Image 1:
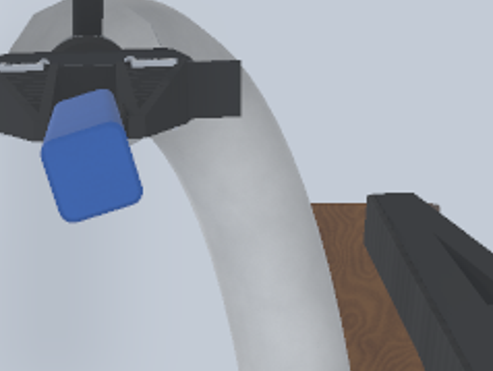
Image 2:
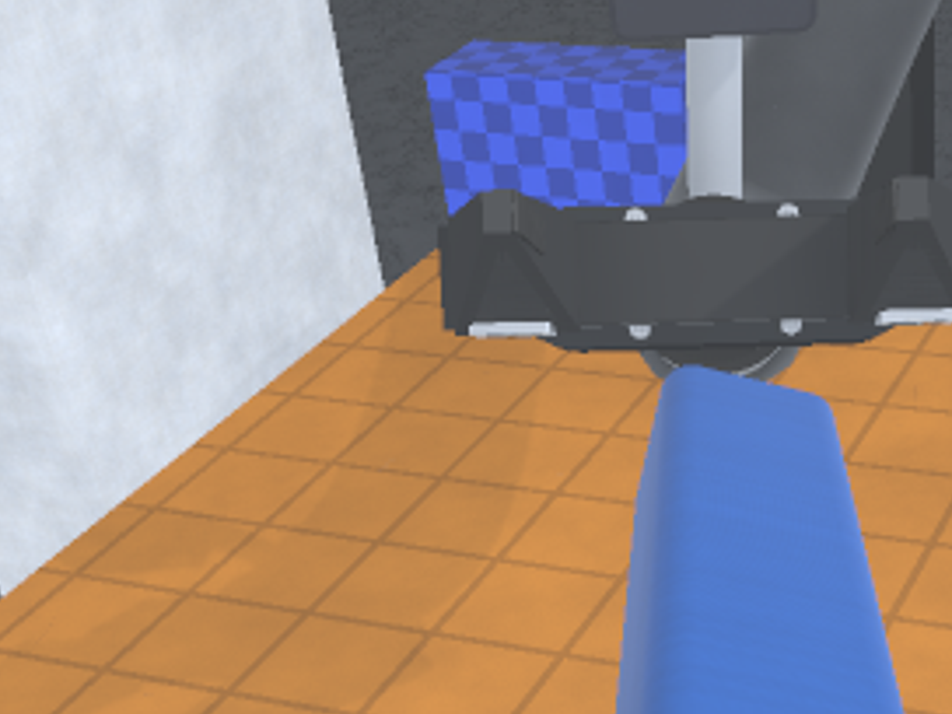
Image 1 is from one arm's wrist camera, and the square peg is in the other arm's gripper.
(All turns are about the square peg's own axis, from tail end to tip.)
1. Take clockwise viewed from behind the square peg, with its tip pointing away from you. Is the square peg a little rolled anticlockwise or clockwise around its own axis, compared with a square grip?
clockwise

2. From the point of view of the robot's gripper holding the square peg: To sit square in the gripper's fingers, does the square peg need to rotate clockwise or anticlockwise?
anticlockwise

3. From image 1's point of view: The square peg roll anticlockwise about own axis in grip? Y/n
yes

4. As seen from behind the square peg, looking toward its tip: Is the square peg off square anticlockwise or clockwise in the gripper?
clockwise
